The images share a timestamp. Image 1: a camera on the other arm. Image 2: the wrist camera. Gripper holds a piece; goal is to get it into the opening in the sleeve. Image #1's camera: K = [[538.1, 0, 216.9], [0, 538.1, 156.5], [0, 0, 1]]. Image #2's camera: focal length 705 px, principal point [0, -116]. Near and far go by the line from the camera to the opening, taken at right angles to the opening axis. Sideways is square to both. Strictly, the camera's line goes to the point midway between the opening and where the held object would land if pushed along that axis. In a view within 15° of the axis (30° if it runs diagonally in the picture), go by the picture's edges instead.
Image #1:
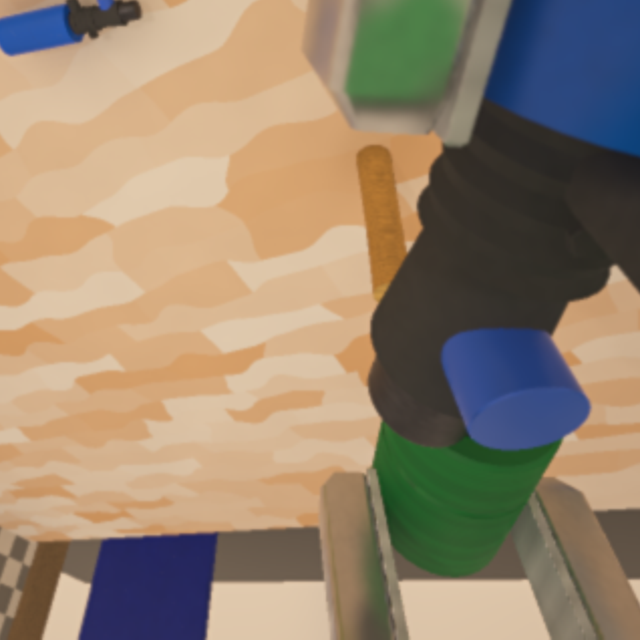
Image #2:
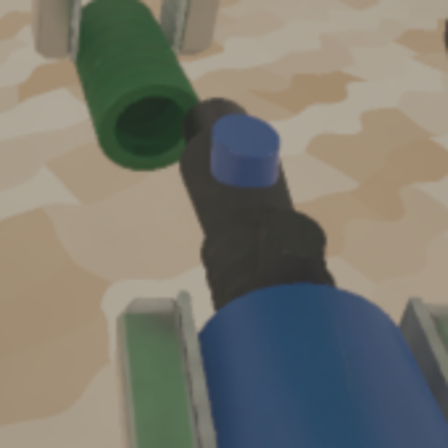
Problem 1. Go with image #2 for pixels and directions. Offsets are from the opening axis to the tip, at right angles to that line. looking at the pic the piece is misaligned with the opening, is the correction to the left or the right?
to the left
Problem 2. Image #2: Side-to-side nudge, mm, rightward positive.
-7.5 mm
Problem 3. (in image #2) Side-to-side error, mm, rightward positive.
7.5 mm
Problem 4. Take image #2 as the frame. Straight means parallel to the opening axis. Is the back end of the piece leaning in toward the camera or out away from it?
toward
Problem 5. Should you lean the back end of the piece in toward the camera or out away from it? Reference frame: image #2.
away
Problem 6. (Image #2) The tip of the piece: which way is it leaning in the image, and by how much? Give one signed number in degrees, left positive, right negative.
-7°
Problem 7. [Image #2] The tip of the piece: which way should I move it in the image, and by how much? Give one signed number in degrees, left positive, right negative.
7°
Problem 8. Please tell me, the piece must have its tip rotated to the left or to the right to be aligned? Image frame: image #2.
To the left.
